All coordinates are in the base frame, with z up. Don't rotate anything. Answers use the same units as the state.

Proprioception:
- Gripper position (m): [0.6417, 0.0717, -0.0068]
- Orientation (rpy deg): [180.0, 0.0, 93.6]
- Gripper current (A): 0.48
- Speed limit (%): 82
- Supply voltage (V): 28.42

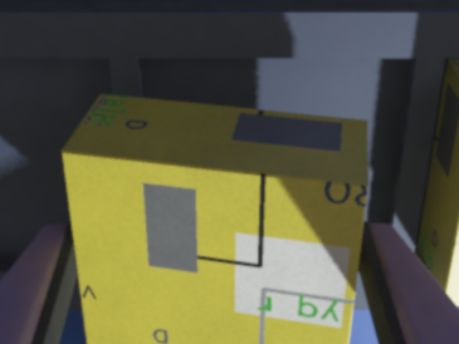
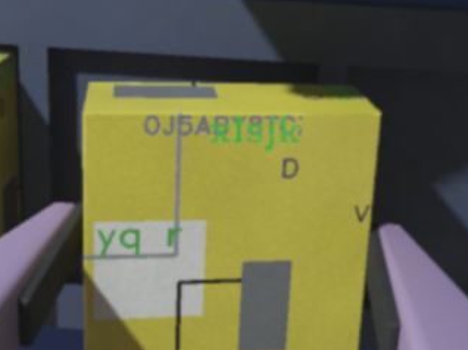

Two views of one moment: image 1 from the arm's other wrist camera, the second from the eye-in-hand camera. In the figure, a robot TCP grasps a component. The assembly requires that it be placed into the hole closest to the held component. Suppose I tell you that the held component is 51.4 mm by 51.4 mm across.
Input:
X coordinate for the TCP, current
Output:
0.6417 m
